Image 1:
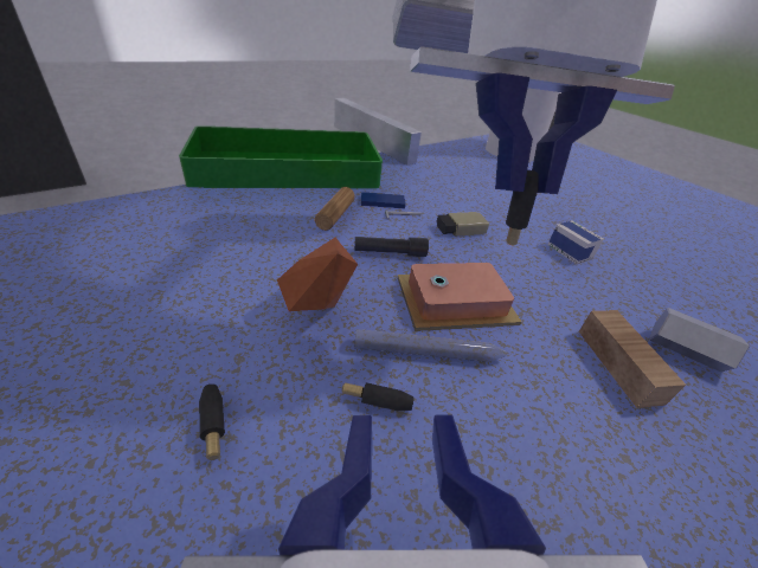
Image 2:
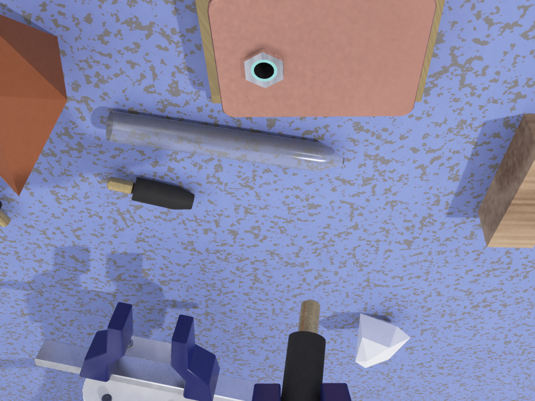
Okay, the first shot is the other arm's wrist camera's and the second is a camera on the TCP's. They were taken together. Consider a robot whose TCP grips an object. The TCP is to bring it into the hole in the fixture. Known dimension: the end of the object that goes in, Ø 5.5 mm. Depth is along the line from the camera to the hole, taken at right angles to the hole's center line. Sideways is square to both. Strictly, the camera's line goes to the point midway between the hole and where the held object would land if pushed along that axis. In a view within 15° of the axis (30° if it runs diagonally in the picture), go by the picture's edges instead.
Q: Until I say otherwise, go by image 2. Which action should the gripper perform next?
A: Tilt the object's back end 6° right, pivoting on its tip. Move the object 15.1 mm left and 38.6 mm to the near side. Then slide it straight in.
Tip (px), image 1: [511, 243]
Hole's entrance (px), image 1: [439, 280]
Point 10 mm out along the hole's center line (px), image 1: [442, 268]
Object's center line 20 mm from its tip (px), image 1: [521, 206]
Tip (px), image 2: [311, 302]
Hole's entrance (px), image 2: [264, 70]
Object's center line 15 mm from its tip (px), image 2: [305, 353]
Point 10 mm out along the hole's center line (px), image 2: [262, 93]
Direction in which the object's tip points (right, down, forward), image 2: [0.15, -0.78, 0.61]
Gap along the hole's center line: 54.1 mm
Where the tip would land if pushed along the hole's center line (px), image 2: [309, 161]
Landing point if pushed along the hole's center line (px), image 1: [481, 321]
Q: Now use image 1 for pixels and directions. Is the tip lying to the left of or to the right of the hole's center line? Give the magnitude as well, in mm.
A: 31.5 mm right
